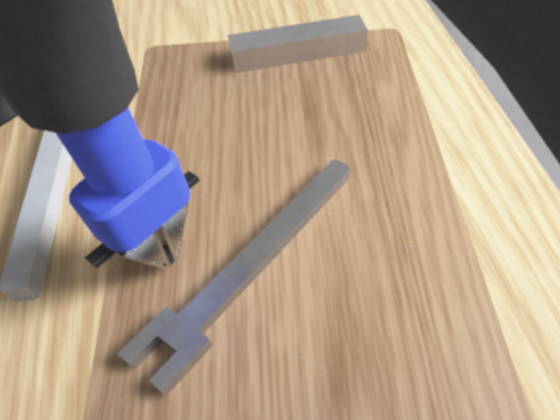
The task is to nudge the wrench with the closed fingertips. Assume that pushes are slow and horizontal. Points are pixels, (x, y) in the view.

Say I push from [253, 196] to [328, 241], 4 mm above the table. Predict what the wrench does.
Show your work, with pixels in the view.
In the view, it goes mostly right.
The center of mass is at [246, 266].
The push's line passes above the center of mass.
Pushing right, above the center of mass, turns it clockwise.
Answer: It slides, and turns clockwise by about 25° (seen from above).
